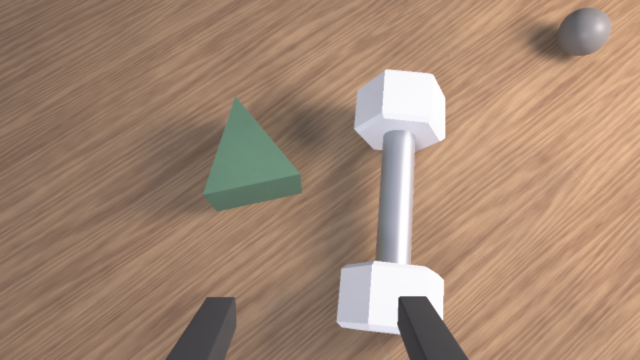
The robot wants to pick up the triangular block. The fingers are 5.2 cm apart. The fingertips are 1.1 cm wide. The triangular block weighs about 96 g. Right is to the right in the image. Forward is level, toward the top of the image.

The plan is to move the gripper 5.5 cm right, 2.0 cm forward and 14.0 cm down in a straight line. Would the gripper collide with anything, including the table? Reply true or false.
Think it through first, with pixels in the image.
Path of the gripper's tip: (316, 312) to (401, 289)
Height above the table: 17.8 cm to 3.7 cm
After 14.0 cm, a finger hits the dumbbell at (355, 297).
Answer: true
